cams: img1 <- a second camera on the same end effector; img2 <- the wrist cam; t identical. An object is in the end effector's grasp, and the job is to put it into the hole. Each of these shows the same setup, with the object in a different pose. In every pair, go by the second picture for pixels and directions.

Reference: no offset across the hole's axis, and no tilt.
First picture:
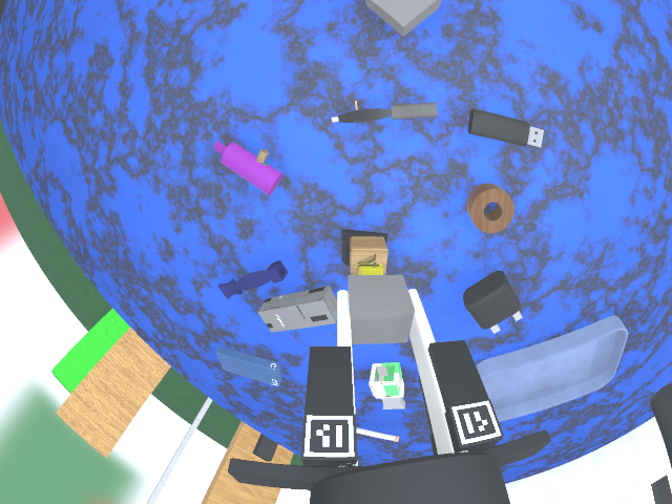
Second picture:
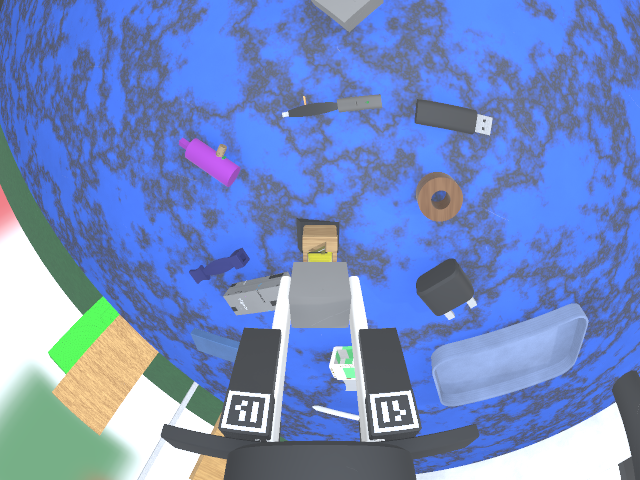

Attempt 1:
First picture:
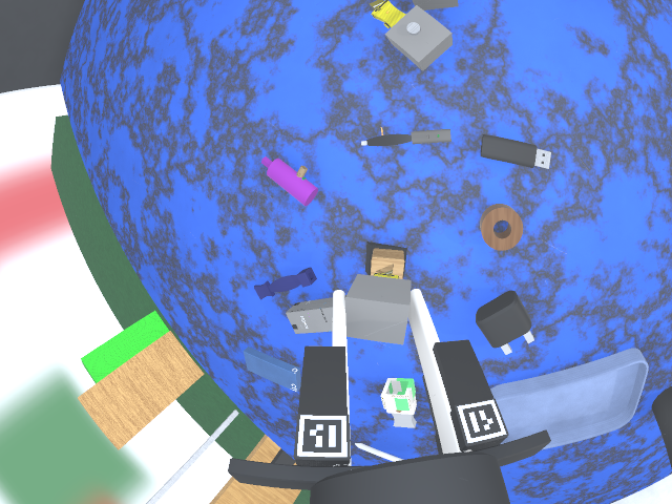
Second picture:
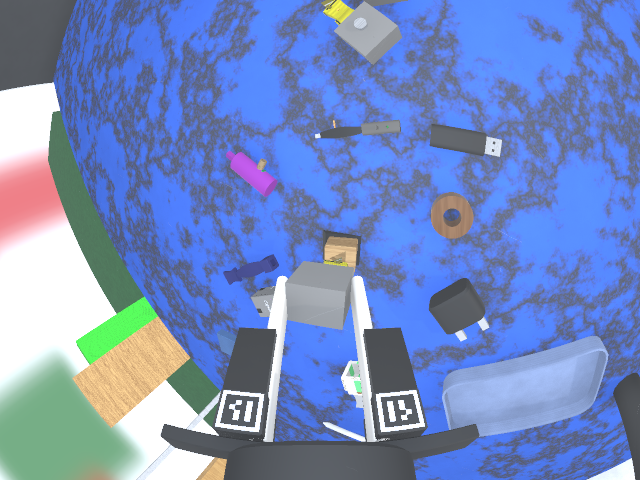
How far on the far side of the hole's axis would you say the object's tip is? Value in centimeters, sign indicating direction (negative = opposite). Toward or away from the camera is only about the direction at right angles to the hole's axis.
-0.5

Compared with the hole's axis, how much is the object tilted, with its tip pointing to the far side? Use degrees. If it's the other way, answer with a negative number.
4
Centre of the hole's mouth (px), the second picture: (339, 259)
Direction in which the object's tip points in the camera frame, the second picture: [0.26, -0.29, 0.92]

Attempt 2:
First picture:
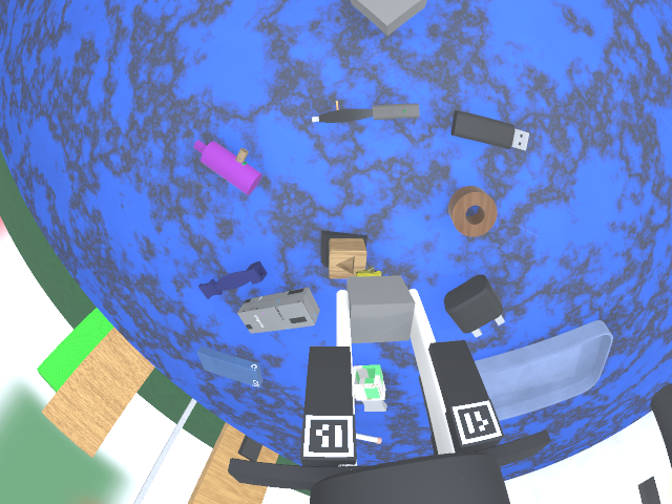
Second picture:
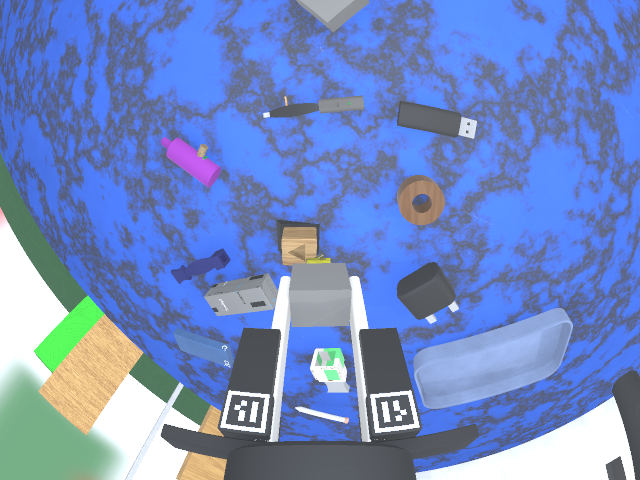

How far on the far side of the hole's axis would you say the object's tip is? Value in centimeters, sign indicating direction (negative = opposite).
0.6

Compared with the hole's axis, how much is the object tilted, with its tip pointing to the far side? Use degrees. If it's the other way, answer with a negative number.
9
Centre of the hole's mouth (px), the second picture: (299, 252)
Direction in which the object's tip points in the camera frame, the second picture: [-0.02, -0.36, 0.93]
